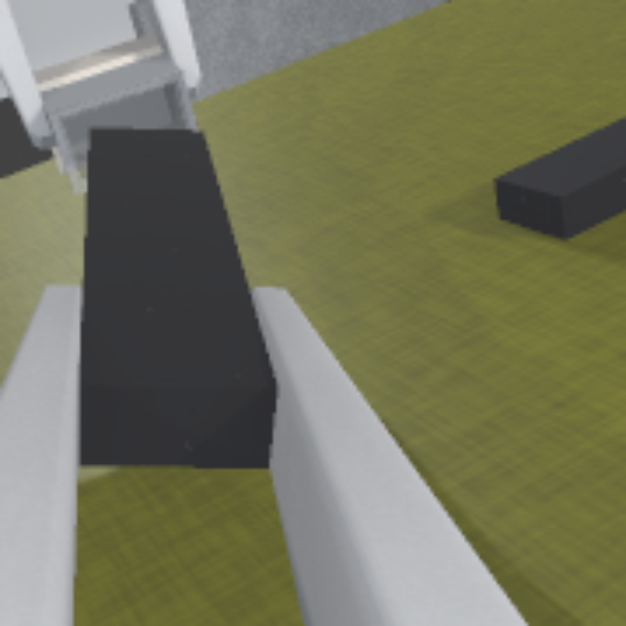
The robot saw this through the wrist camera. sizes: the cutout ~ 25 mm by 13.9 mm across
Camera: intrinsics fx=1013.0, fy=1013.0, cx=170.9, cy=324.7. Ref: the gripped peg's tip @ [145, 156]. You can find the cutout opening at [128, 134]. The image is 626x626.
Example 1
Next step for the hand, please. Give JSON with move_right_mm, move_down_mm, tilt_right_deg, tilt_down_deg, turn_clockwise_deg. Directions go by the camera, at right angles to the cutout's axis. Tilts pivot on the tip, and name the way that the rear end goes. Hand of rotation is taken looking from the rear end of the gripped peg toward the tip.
{"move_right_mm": 0.2, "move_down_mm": 1.4, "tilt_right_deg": 8, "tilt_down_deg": -2, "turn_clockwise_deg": -18}
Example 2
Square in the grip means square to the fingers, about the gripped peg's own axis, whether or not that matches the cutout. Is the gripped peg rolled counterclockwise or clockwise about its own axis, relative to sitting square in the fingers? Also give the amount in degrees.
0°
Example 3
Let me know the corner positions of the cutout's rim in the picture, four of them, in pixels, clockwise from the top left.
[62, 121], [174, 84], [191, 145], [82, 182]
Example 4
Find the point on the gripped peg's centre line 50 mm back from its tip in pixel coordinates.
[157, 262]
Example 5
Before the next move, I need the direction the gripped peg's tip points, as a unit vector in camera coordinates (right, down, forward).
[-0.06, -0.47, 0.88]
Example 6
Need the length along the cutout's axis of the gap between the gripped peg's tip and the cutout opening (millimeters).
22.0 mm
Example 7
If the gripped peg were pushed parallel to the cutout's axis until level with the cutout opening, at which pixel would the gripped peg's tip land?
[127, 127]
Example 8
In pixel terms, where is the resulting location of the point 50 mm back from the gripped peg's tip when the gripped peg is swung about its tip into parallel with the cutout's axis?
[204, 247]
